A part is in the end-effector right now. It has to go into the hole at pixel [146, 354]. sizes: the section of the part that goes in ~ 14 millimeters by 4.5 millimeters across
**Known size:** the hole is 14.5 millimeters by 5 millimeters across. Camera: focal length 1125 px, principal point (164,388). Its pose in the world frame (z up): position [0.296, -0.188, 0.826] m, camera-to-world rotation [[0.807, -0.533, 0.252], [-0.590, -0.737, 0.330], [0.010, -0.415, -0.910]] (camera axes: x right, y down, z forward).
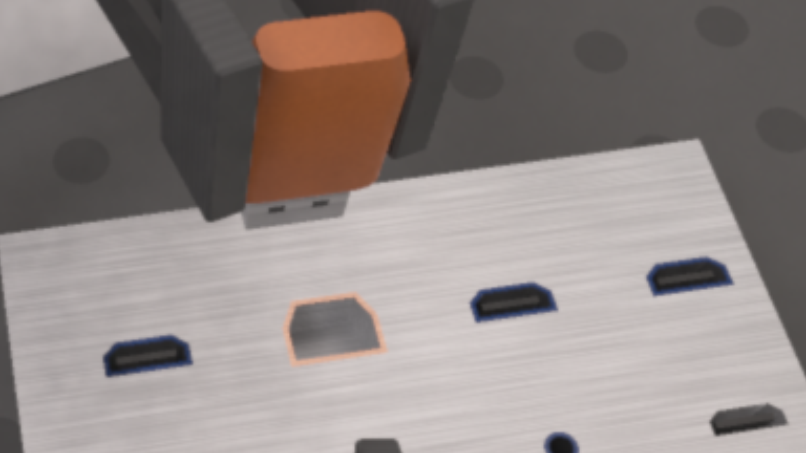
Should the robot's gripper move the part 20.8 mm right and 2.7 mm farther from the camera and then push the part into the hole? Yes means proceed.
No. That move goes the wrong way. Move the part 20.8 mm left and 2.7 mm farther from the camera. Then guide it straight in.
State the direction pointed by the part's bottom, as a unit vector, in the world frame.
[-0.04, -0.01, -1.00]
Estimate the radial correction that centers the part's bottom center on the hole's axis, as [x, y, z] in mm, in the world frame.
[-13.7, 15.9, 0.0]
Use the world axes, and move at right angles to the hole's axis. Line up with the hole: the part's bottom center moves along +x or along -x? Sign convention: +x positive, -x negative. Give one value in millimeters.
-13.7
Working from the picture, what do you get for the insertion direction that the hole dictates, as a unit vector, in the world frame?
[0.00, 0.00, -1.00]
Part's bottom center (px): (290,211)
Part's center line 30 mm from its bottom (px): (325,61)
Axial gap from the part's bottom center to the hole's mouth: 55.4 mm
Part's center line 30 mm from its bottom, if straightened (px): (319,67)
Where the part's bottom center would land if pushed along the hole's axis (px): (257,378)
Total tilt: 2.3°
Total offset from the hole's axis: 21.0 mm
